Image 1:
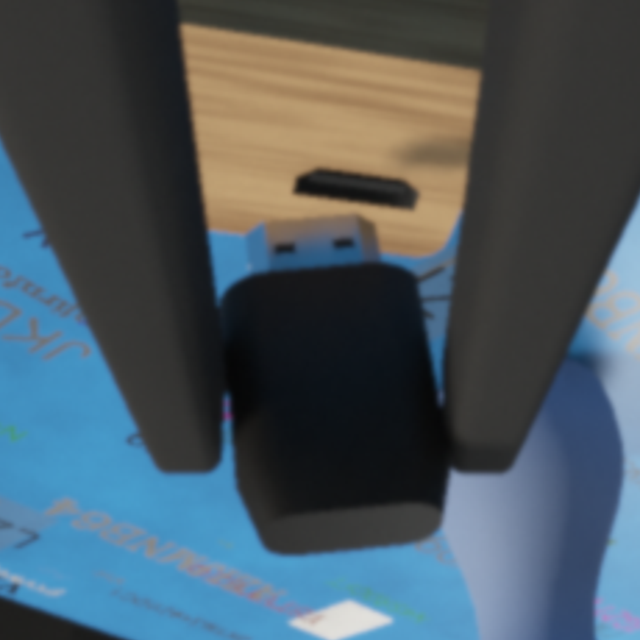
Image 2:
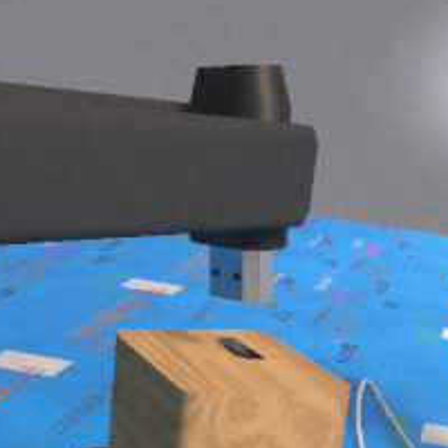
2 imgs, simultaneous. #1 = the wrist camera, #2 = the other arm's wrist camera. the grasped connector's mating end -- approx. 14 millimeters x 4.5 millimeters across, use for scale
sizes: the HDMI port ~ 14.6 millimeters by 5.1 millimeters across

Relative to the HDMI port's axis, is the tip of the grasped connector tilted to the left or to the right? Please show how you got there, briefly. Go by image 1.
Tip at [310, 229]
30 mm back along its center line: [342, 466]
If it were straight, that would be at [307, 475]
The difference has a component of 35.6 px to the right
At about 10.44 px/mm, that's 35.6 / 10.44 = 3.4 mm
Its tail end leans asin(3.4 / 30) = 7° that way, so its tip points to the left
Final answer: left
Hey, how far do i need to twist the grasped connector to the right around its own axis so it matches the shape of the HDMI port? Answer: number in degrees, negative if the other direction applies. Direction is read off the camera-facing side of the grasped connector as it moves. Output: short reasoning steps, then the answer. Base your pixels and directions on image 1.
Across its tip, its midline runs from [245, 235] to [374, 224]
Matched to the HDMI port, that would run from [245, 226] to [373, 233]
So it's rolled about 11° to the left
Final answer: +11
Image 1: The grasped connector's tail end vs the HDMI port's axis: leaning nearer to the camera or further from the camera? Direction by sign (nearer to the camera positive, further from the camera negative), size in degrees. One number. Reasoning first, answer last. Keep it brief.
If it were straight, the grasped connector would be seen about 50° from end-on
It's seen about 48° from end-on
Its tail end leans 50 - 48 = 2° nearer to the camera, so its tip points further from the camera
Final answer: +2
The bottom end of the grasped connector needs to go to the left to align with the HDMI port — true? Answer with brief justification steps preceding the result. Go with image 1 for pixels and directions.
Tip at [310, 229], HDMI port at [357, 188]
Gap along the axis ≈ 10.5 mm
Pushed straight in, it lands at [311, 155]
Its miss has a component of 46.8 px to the left
Scale that way ≈ 8.85 px/mm
Offset = 46.8 / 8.85 = 5.3 mm
Final answer: no
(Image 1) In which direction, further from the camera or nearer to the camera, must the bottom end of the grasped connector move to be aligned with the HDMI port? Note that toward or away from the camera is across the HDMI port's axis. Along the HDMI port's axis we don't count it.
further
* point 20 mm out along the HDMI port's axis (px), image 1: [359, 331]
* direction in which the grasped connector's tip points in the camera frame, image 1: [-0.11, -0.86, 0.50]
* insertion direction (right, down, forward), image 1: [0.00, -0.89, 0.46]
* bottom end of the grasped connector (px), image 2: [236, 298]
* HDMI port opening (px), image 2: [237, 348]
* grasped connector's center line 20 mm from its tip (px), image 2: [237, 177]
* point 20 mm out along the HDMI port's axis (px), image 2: [250, 236]
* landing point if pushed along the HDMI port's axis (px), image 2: [229, 358]
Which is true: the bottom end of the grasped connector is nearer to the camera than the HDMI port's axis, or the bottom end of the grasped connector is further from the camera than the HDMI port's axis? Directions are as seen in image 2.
nearer
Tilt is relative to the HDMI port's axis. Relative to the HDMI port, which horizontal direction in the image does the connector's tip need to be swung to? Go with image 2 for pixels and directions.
Left
